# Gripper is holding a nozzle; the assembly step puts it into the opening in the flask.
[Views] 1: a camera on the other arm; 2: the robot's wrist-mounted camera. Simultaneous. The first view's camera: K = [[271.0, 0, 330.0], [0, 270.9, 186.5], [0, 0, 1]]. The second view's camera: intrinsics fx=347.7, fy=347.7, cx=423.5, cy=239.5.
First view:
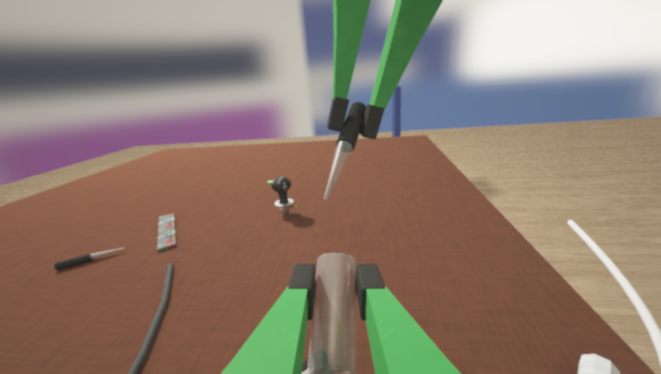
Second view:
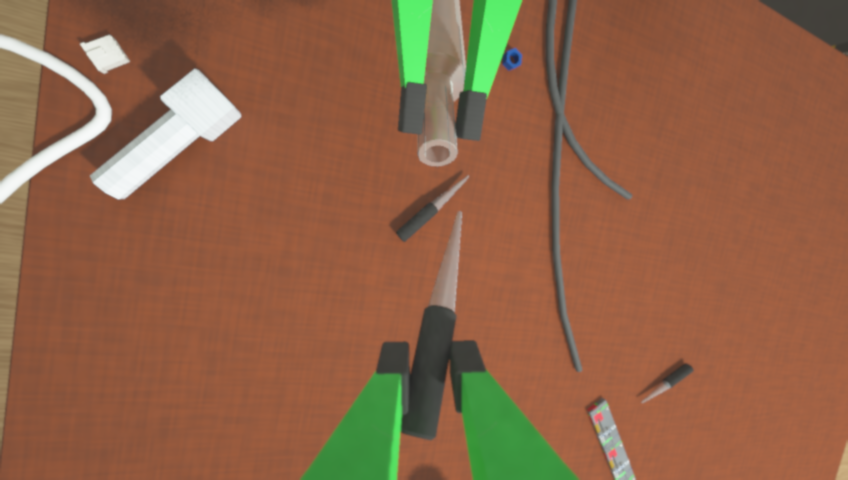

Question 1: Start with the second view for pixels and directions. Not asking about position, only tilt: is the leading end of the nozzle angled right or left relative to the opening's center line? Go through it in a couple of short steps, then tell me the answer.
Leading end at (459, 212)
50 mm back along its center line: (432, 353)
If it were straight, that would be at (470, 357)
The difference has a component of 37.3 px left
At about 3.38 px/mm, that's 37.3 / 3.38 = 11.0 mm
Its back end leans asin(11.0 / 50) = 13° that way, so its leading end points right
=> Right
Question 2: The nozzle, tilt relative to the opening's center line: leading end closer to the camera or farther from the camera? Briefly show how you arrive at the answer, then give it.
If it were straight, the nozzle would be seen about 59° from end-on
It's seen about 58° from end-on
Its back end leans 59 - 58 = 1° closer to the camera, so its leading end points farther from the camera
=> Farther
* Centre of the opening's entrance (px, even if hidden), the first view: (337, 259)
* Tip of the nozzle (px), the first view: (325, 200)
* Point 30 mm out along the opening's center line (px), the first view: (340, 198)
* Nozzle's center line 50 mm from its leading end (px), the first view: (350, 130)
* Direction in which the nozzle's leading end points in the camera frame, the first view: [-0.28, 0.76, -0.59]
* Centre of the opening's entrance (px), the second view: (437, 154)
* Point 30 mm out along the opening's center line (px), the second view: (440, 220)
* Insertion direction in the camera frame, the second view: [-0.01, -0.90, 0.44]
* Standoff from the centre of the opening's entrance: 27.2 mm
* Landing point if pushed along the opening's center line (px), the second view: (455, 153)
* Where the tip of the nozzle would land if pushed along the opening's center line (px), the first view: (320, 256)
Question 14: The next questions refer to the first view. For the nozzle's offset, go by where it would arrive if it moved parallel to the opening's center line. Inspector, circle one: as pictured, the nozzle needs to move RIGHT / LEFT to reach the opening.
Right
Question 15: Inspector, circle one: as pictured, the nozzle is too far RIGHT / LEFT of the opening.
Left
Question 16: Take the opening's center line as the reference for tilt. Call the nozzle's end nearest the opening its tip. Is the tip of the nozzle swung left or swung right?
It's swung left.
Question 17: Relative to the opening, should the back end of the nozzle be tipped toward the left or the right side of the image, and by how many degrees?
Toward the left side, 13 degrees
